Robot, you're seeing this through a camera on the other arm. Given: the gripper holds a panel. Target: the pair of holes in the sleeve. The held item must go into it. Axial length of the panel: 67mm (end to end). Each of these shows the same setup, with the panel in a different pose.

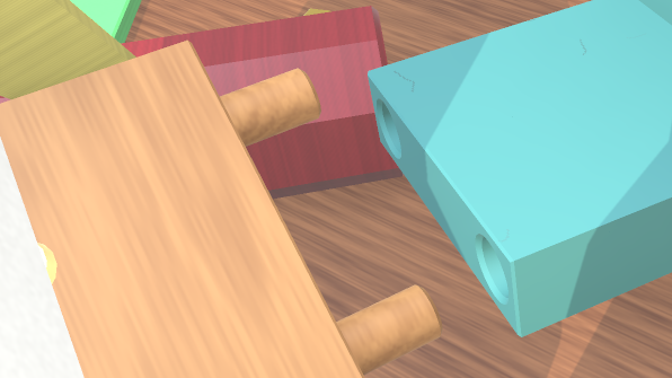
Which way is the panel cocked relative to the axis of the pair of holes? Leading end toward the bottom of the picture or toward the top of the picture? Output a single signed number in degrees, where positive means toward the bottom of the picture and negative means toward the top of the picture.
-3.3
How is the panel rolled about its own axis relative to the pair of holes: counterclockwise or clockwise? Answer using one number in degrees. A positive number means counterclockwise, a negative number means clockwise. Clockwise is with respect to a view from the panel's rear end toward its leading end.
-28.6
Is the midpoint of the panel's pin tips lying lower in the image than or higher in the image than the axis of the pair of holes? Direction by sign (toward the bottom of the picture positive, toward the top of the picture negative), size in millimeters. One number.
-3
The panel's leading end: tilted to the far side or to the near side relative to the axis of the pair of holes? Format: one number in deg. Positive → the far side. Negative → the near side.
+2.5
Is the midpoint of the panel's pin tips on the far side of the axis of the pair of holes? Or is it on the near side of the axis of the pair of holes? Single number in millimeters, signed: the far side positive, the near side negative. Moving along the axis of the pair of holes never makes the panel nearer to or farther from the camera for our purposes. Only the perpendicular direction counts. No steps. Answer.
-1
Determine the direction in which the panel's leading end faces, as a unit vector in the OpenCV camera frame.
[0.84, -0.39, 0.37]

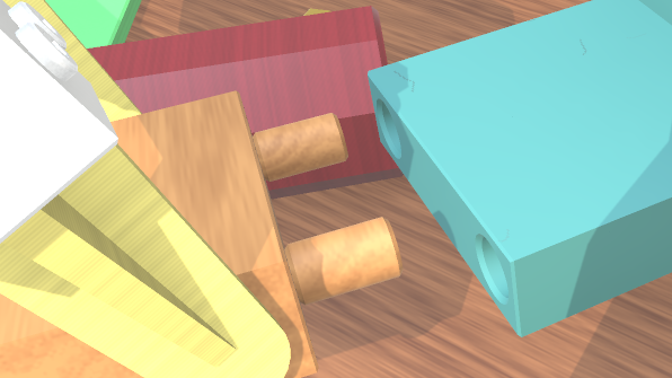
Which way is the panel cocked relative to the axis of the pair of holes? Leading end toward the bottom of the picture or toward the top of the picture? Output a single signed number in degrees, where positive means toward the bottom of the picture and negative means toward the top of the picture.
+4.0
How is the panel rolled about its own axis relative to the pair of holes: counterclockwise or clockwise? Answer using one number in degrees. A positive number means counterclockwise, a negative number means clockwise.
+11.1
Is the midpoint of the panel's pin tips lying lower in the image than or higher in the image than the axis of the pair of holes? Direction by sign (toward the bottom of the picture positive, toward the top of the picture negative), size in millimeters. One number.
-5
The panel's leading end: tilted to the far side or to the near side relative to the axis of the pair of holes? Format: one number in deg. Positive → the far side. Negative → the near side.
-5.4
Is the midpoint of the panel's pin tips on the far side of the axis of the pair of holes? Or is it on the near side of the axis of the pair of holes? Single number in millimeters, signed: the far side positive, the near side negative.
0
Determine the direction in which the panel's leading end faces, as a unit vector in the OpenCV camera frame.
[0.93, -0.28, 0.25]

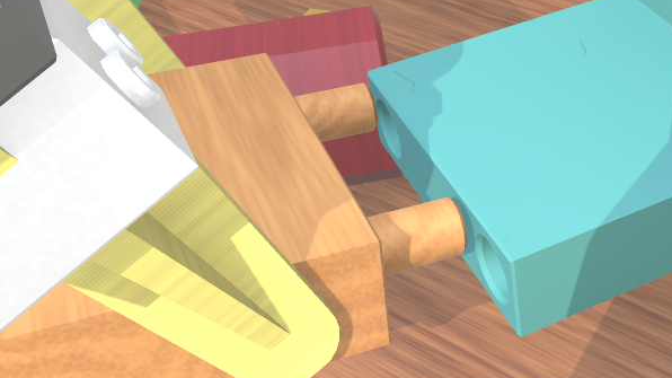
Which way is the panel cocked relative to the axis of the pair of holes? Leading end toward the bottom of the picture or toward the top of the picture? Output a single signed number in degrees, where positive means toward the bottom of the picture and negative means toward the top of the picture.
+6.1
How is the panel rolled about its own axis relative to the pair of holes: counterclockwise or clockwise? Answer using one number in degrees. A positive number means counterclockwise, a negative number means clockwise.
+4.3
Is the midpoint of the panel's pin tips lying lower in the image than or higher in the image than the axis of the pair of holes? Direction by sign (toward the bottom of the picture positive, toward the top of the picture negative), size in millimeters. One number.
-6
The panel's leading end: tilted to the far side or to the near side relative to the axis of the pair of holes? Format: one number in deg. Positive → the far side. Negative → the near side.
+2.1
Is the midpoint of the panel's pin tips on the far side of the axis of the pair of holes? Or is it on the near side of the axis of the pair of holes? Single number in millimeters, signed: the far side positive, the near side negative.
+4
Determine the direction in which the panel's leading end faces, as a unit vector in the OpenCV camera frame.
[0.90, -0.23, 0.37]

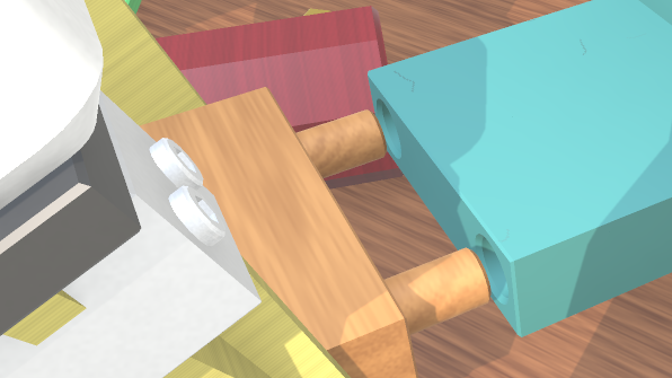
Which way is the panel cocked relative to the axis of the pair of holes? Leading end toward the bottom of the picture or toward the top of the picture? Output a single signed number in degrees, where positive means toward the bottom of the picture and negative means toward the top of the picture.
0.0
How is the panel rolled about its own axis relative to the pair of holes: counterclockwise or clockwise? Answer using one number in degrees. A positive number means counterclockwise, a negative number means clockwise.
0.0
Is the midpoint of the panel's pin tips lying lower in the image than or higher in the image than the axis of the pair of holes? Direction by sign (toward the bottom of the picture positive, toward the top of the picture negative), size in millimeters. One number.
0
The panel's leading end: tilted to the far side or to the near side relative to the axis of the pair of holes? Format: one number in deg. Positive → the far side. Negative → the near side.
0.0
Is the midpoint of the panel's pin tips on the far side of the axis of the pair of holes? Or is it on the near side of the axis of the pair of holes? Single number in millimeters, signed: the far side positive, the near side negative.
0
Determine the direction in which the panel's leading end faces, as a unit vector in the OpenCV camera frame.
[0.88, -0.34, 0.34]

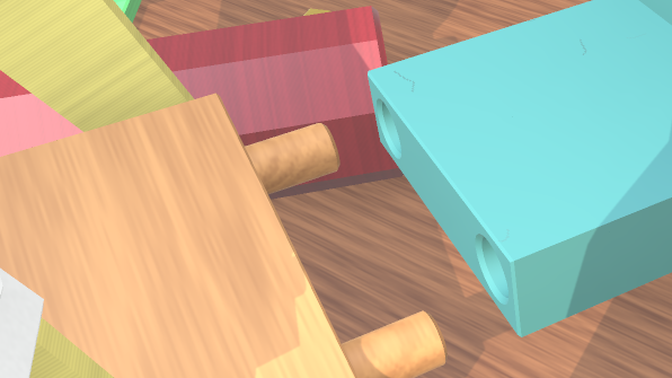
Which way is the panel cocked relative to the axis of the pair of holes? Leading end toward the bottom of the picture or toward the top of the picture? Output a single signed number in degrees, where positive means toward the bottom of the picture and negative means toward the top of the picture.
+0.2
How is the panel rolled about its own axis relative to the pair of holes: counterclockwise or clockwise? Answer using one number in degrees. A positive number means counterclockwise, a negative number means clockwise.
-15.0
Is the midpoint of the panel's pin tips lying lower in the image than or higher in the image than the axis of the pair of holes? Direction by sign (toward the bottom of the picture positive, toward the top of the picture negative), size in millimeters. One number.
+3
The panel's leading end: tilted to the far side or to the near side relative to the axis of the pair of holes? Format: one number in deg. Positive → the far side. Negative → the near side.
+2.4
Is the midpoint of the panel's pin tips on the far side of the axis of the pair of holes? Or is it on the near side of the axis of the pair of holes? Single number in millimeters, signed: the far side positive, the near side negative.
+3
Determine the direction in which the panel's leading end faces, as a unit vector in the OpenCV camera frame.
[0.87, -0.33, 0.37]

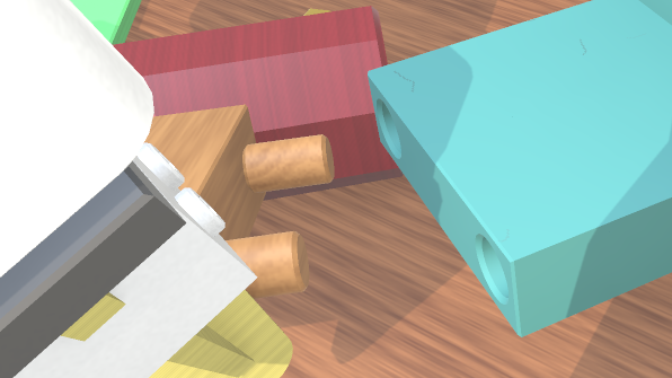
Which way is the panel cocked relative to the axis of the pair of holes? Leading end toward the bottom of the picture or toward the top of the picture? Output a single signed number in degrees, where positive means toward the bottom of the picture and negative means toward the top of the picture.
+12.0
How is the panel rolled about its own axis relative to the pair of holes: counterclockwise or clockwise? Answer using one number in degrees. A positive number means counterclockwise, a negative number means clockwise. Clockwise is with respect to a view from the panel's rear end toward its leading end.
+16.6
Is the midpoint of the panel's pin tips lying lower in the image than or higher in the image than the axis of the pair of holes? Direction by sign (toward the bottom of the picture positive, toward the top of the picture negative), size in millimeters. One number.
-5
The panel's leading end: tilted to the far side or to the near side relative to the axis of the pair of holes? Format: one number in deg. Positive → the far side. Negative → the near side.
-17.1
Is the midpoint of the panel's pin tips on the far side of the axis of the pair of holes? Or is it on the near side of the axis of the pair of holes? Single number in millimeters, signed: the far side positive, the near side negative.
+6
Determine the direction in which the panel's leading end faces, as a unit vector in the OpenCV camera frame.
[0.99, -0.14, 0.05]

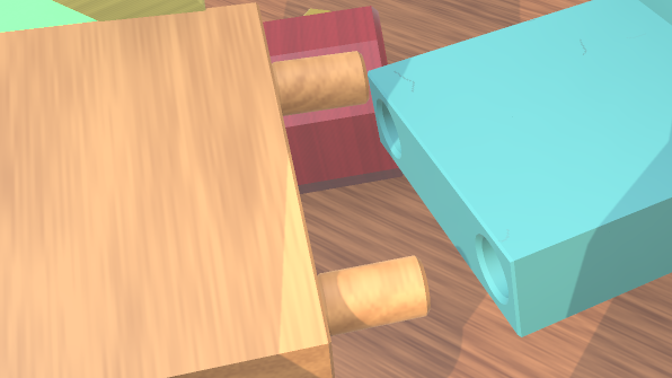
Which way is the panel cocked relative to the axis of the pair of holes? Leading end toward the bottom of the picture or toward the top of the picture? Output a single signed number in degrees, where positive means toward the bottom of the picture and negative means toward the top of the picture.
+10.0
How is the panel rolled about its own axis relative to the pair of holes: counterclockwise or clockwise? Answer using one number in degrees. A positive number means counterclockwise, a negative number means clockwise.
-15.5
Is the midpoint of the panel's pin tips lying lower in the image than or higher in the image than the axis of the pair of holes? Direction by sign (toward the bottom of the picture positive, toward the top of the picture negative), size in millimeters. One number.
-5
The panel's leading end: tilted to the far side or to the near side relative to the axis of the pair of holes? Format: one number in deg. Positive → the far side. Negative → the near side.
-4.0
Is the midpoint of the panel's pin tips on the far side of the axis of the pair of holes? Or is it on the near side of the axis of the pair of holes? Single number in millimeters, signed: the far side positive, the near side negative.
-6
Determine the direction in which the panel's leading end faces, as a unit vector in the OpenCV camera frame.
[0.95, -0.17, 0.27]
